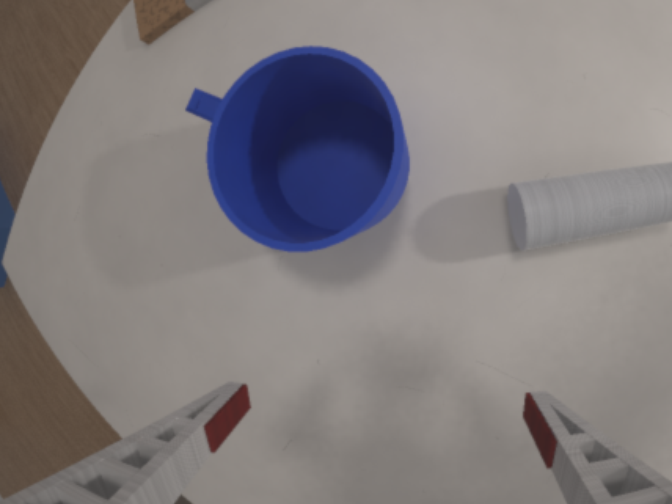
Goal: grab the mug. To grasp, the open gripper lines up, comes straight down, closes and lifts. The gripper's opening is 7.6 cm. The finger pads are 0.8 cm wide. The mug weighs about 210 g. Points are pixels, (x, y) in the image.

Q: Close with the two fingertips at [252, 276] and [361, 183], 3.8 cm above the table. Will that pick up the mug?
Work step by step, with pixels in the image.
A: Way in: clear.
The fingers overlap it by 4.1 cm from their tips.
Width at the pads: 0.8 cm
Once gripped, the pads press on it head-on.
Weight: about 210 g
Center of mass: [316, 154], 4.1 cm horizontally from the middle of where it's gripped
The pads can hold that.
Answer: Yes.
